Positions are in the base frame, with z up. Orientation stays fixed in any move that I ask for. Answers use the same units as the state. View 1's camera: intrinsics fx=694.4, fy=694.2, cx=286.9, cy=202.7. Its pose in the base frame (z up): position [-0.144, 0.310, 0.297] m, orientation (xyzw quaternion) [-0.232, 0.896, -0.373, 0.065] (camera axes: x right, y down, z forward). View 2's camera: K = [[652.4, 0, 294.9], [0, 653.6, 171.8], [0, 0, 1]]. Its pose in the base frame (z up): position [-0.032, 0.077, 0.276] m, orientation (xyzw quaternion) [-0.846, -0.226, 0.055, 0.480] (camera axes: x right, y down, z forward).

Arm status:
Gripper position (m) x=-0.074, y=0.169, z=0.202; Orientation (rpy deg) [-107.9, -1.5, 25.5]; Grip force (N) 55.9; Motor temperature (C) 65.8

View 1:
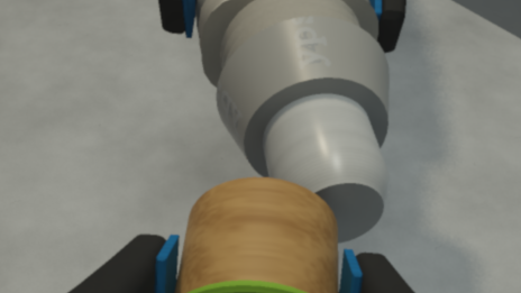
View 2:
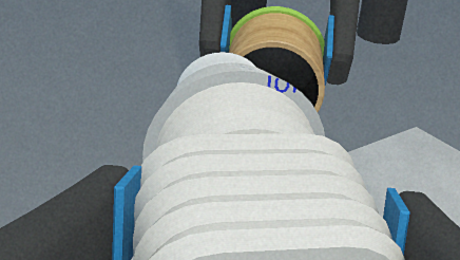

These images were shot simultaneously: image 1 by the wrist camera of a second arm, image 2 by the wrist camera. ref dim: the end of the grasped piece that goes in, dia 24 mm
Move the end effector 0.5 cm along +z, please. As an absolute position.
x=-0.074, y=0.169, z=0.207
